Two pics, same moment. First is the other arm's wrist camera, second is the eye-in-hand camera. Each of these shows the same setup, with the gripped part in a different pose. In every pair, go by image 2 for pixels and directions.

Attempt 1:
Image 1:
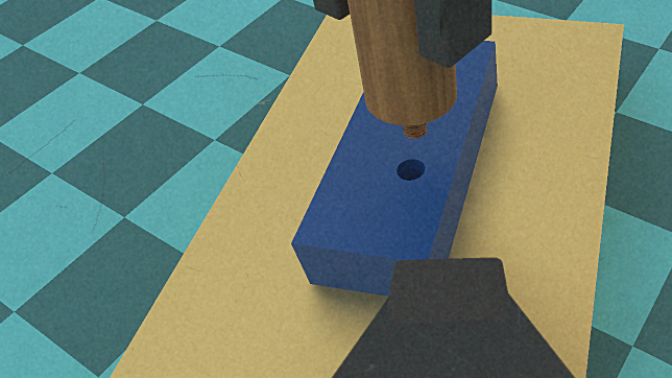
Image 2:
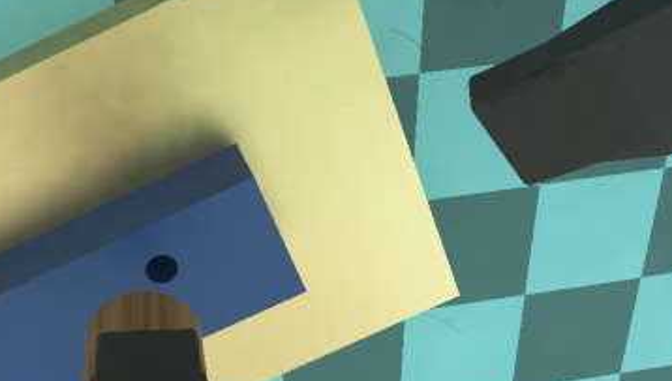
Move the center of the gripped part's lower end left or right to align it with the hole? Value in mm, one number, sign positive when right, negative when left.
+4.8
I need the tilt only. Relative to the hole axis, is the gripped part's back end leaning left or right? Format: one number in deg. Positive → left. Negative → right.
+3.8
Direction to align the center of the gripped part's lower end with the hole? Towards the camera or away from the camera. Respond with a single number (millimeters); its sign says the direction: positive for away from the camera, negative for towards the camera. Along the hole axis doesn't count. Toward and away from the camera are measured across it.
-0.3
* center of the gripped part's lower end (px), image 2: (143, 300)
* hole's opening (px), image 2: (161, 269)

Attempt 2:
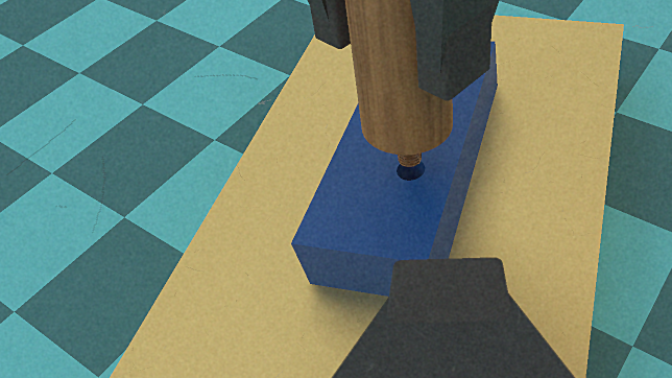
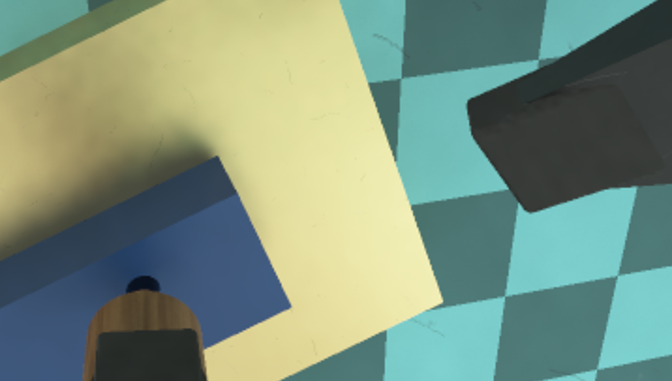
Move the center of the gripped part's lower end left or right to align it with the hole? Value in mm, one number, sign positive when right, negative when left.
+0.3
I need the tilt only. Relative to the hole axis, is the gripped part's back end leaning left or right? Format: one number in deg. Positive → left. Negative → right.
+6.2
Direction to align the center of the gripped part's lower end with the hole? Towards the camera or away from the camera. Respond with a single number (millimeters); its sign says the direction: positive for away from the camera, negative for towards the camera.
+0.1
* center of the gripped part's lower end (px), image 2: (143, 300)
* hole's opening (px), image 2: (143, 290)

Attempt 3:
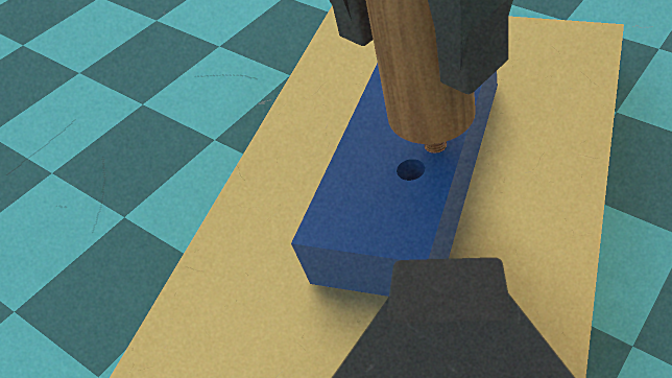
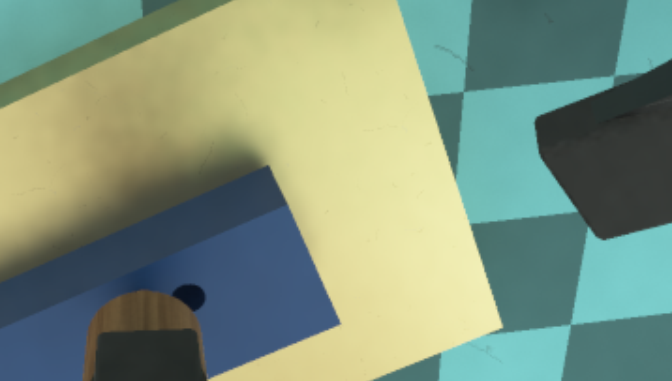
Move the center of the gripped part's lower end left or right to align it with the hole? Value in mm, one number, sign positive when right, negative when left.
+9.2
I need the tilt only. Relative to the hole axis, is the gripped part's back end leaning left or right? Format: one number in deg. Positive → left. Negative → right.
+1.4
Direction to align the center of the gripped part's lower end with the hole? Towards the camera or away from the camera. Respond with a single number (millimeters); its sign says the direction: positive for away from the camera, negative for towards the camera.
+1.5
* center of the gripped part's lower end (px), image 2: (143, 300)
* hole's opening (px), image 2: (188, 298)

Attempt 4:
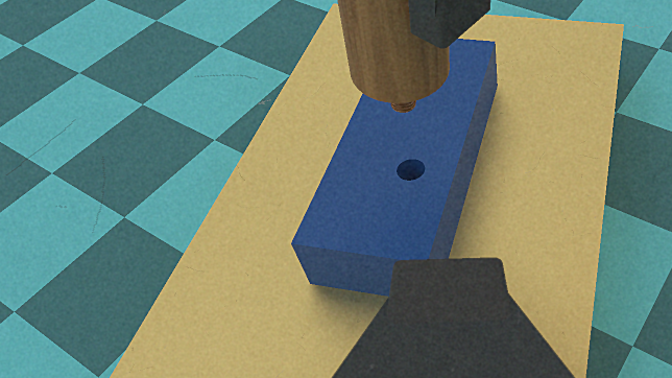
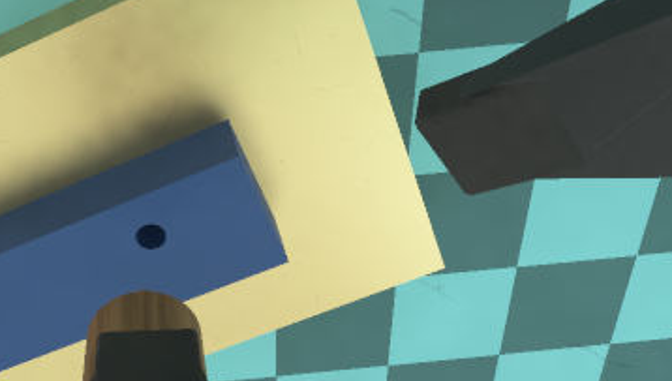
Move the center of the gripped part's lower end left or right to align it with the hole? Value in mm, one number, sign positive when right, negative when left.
+2.0
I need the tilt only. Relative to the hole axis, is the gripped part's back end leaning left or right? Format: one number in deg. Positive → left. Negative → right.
+0.1
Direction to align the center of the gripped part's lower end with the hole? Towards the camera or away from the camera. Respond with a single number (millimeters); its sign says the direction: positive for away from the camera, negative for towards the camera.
-0.1
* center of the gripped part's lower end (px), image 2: (143, 300)
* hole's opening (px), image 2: (150, 236)
